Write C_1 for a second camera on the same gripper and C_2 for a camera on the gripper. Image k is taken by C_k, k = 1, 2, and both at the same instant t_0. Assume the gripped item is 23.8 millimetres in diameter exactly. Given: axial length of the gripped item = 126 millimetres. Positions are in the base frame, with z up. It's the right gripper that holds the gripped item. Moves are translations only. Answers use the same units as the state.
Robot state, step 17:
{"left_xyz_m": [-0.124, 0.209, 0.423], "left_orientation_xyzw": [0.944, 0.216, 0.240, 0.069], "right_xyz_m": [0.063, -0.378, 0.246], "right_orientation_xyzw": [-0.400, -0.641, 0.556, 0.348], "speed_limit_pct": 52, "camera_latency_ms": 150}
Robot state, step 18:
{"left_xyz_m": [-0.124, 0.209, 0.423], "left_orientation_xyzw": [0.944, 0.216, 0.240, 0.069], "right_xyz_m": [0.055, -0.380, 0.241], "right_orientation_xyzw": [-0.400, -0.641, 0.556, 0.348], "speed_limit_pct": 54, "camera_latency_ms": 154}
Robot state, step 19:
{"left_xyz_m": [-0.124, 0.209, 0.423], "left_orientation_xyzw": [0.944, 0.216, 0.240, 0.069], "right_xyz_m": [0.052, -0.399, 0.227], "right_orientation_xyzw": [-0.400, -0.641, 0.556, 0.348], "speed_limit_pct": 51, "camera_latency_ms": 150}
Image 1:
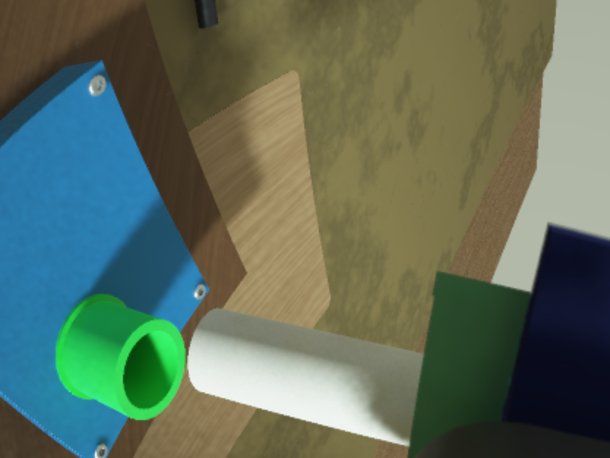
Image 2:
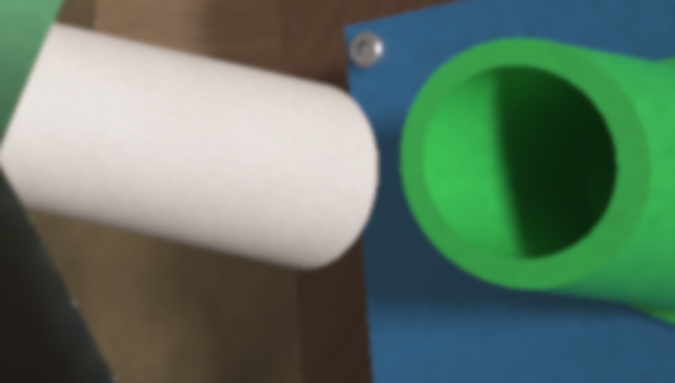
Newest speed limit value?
51%
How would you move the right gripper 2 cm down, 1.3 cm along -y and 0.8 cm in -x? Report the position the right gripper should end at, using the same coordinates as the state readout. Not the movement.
[0.044, -0.412, 0.207]
